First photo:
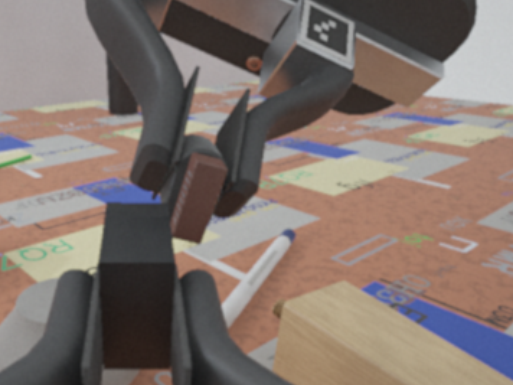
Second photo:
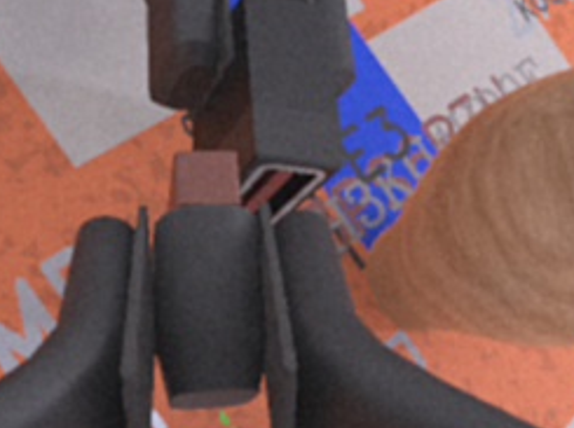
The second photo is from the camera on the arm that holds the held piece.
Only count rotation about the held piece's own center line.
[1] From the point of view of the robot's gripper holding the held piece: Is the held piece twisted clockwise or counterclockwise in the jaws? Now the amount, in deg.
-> 6° clockwise

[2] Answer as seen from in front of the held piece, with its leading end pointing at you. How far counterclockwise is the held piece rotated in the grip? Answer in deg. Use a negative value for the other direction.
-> 6
